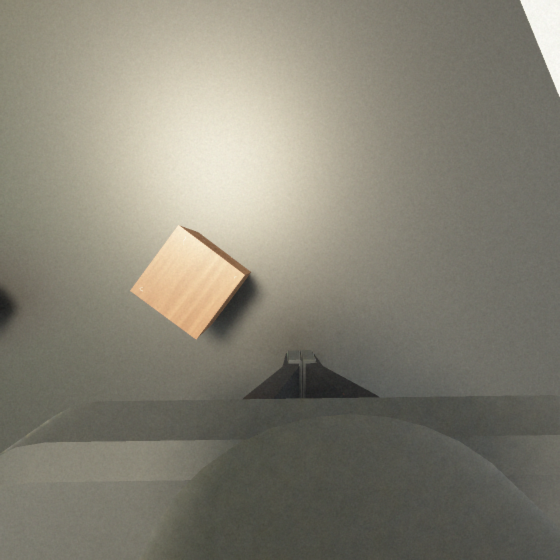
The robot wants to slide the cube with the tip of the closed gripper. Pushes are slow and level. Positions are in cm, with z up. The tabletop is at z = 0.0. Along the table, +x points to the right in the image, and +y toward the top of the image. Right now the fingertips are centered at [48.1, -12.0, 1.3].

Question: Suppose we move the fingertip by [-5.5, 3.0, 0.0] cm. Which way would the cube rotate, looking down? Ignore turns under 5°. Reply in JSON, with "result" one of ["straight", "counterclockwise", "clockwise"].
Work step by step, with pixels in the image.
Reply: The push goes from [299, 374] to [187, 312].
In the image, it goes mostly left.
The center of mass is at [197, 280].
The push's line passes below the center of mass.
Pushing left, below the center of mass, turns it clockwise.
Answer: {"result": "clockwise"}

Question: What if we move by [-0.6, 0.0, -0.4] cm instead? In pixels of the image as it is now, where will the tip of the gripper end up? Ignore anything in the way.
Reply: [287, 371]

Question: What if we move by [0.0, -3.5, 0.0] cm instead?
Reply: [299, 443]
